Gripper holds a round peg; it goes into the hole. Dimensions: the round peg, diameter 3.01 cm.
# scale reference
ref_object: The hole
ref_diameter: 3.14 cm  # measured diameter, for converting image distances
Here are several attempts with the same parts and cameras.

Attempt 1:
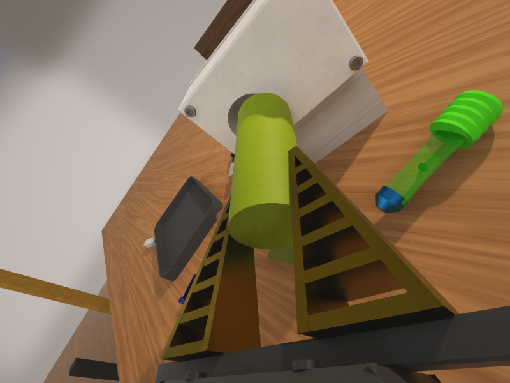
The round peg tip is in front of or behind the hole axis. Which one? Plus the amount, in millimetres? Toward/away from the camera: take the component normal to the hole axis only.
in front, 3.7 mm

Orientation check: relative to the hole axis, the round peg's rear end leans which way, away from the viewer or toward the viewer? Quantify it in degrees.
away, 6°
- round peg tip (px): (264, 118)

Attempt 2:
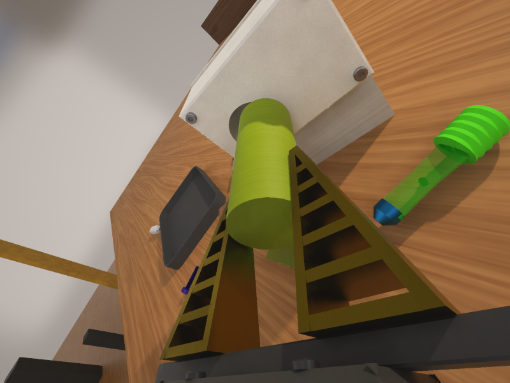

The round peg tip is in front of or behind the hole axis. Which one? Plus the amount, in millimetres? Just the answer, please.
in front, 3.8 mm

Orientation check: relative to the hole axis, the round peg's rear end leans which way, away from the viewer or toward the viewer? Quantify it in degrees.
toward, 2°
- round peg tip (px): (265, 123)

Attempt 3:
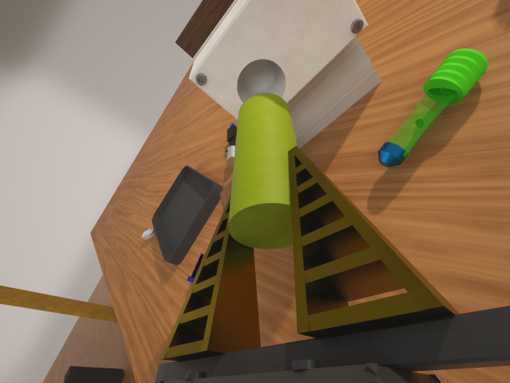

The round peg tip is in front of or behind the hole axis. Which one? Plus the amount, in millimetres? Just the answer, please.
behind, 6.7 mm

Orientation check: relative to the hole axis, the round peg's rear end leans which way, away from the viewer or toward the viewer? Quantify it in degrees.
away, 3°
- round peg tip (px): (264, 118)

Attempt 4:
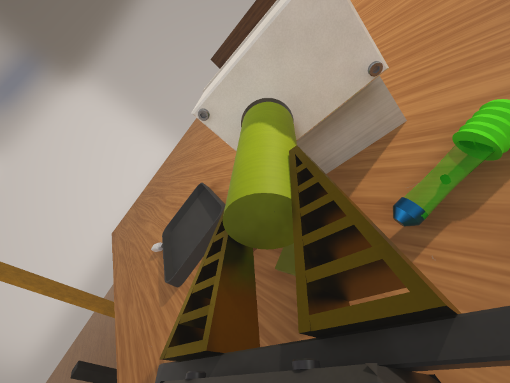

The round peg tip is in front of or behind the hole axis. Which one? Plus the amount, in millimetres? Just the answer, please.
behind, 0.4 mm

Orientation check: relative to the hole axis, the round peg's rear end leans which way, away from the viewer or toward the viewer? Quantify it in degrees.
away, 2°
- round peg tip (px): (267, 127)

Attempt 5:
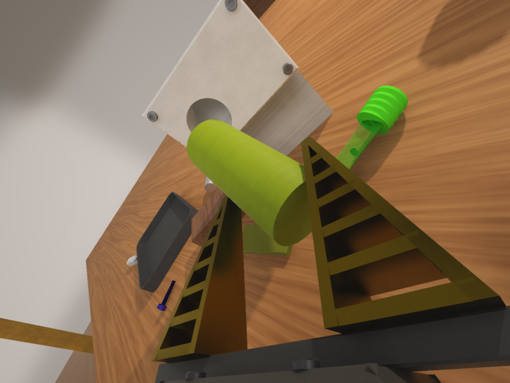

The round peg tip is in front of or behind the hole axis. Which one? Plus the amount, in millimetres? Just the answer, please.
behind, 0.3 mm

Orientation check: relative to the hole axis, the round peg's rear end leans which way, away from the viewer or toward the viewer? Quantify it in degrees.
toward, 9°
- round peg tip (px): (211, 145)

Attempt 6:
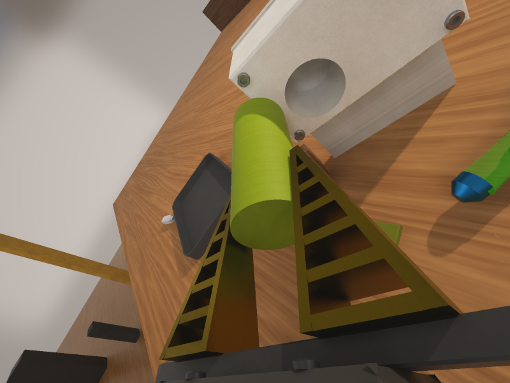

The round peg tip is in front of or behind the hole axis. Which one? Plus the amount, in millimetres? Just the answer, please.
behind, 10.6 mm

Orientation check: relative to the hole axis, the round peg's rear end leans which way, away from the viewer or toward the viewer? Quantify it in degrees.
toward, 2°
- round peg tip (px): (259, 123)

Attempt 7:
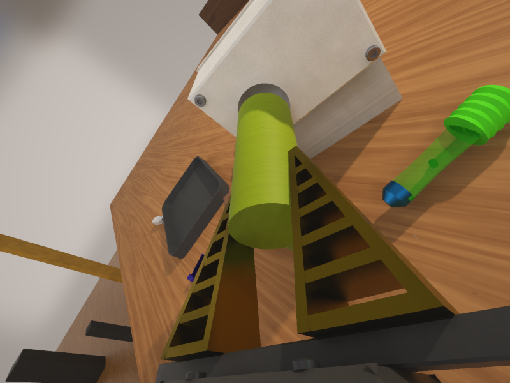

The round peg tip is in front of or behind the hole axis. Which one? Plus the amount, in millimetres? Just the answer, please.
0.0 mm

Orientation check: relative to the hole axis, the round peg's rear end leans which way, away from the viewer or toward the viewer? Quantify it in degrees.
0°
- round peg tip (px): (264, 118)
